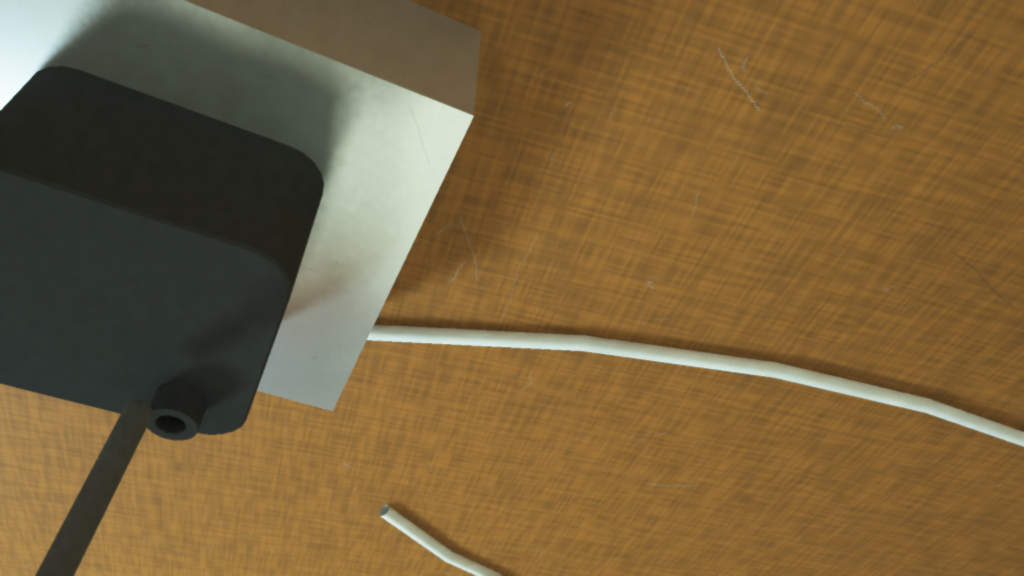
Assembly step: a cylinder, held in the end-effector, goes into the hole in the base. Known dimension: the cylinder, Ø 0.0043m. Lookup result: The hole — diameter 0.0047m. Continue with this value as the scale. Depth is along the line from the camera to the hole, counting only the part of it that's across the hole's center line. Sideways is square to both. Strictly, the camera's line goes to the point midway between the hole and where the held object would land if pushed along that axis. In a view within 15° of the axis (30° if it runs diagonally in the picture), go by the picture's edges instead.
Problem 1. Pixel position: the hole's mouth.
[170, 425]

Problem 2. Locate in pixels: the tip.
[142, 403]

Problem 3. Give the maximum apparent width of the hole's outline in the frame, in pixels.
30

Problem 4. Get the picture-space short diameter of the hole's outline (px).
16

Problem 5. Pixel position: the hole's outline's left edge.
[156, 420]

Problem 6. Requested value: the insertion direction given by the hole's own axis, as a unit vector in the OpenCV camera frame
[0.01, -0.68, 0.73]

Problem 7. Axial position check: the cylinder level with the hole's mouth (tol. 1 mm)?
Yes

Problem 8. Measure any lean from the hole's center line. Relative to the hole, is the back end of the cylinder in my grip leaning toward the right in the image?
No

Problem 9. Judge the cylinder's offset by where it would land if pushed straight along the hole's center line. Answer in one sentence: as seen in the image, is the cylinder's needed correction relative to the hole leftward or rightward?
Its needed correction is rightward.

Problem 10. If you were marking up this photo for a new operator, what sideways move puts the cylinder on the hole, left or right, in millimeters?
Right, 5.2 mm

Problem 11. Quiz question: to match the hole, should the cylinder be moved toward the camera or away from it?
Away from it

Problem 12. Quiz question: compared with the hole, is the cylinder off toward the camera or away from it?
Toward it

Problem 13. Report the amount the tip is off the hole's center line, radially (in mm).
6.5
